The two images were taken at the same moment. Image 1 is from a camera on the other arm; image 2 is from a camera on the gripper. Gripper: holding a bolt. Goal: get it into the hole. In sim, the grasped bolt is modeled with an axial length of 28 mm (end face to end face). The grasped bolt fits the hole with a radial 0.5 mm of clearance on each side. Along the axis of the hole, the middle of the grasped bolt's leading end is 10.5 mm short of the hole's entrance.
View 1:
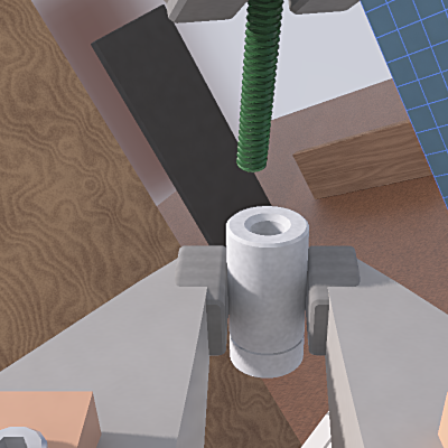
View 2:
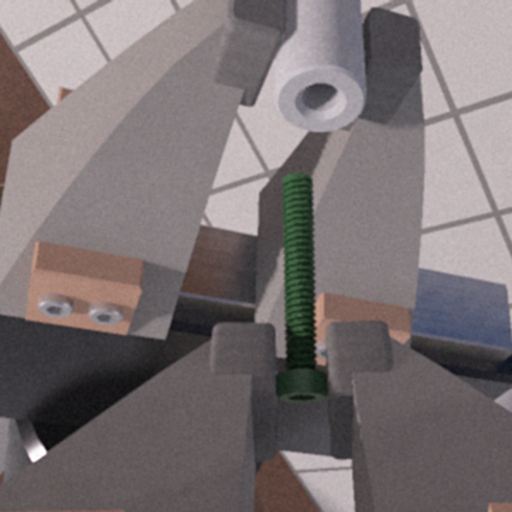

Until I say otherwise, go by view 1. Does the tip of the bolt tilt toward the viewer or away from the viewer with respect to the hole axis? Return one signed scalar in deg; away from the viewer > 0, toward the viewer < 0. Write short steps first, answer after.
Tip at [251, 163]
10 mm back along its center line: [257, 93]
If it were straight, that would be at [251, 86]
The difference has a component of 5.5 px toward the viewer
At about 2.71 px/mm, that's 5.5 / 2.71 = 2.0 mm
Its tail end leans asin(2.0 / 10) = 12° that way, so its tip points away from the viewer
Final answer: 12
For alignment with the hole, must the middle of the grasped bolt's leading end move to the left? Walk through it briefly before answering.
Tip at [251, 163], hole at [267, 224]
Gap along the axis ≈ 10.5 mm
Pushed straight in, it lands at [252, 235]
Its miss has a component of 15.3 px to the left
Scale that way ≈ 7.19 px/mm
Offset = 15.3 / 7.19 = 2.1 mm
Final answer: no
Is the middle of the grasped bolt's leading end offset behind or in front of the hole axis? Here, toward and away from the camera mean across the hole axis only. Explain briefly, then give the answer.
View 1: tip at [251, 163], hole at [267, 224]
View 2: tip at [297, 179], hole at [320, 102]
Let g be the gap along the axis, d the offset away from view 1's camera, and s the offset to the right in view 1
s ≈ -2.1 mm
In view 1 it looks 7.7 mm out along the axis: 0.88 g + 0.48 d + 0.01 s = 7.7
In view 2 it looks 9.1 mm out along the axis: 0.72 g - 0.65 d + 0.25 s = 9.1
Solving: g = 10.5 mm, d = -3.2 mm
Final answer: in front
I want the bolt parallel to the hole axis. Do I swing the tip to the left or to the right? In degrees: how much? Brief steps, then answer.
Tip at [251, 163]
10 mm back along its center line: [257, 93]
If it were straight, that would be at [251, 86]
The difference has a component of 6.6 px to the right
At about 8.41 px/mm, that's 6.6 / 8.41 = 0.8 mm
Its tail end leans asin(0.8 / 10) = 5° that way, so its tip points to the left
Final answer: 5° right
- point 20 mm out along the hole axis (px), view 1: [268, 81]
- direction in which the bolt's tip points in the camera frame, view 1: [-0.08, 0.68, 0.73]
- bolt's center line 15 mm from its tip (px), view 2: [299, 293]
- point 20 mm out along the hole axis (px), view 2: [324, 230]
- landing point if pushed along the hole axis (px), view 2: [296, 115]
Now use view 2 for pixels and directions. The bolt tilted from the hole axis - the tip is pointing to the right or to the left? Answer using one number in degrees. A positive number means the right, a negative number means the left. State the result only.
0
